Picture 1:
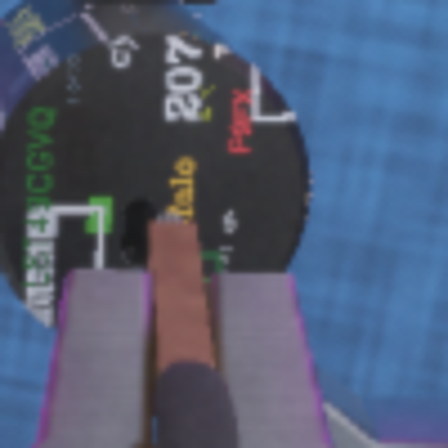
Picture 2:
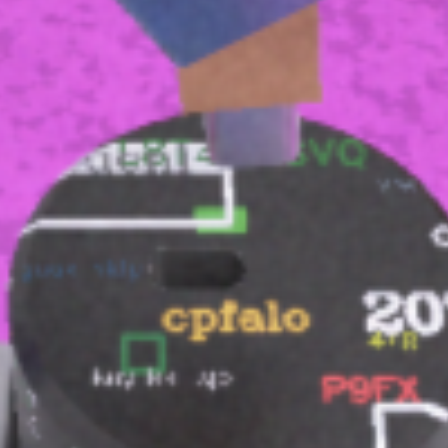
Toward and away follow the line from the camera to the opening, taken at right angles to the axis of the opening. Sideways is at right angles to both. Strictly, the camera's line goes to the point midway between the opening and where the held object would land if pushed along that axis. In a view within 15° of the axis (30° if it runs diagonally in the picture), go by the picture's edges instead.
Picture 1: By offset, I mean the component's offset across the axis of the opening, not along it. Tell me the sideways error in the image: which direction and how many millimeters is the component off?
Right, 2 mm
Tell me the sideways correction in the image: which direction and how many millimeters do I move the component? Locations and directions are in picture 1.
Left, 2 mm
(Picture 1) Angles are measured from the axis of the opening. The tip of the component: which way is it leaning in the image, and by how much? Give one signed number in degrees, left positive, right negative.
-10°
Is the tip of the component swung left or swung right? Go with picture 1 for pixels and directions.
It's swung right.
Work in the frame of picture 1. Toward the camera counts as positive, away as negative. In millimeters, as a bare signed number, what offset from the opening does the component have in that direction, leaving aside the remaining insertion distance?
3
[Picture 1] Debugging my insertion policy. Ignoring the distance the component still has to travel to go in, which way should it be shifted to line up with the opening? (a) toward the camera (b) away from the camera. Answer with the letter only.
b
